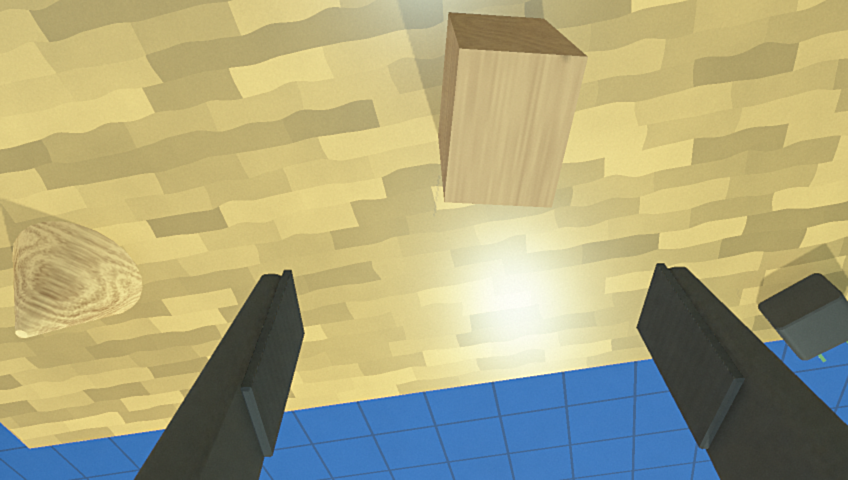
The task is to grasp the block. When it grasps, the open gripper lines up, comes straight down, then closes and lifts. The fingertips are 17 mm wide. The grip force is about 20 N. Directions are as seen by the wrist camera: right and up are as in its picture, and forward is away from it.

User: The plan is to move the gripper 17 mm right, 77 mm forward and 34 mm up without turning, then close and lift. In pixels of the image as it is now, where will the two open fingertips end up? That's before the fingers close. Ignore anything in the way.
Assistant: (399, 181) and (595, 178)

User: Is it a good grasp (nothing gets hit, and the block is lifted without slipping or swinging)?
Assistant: No
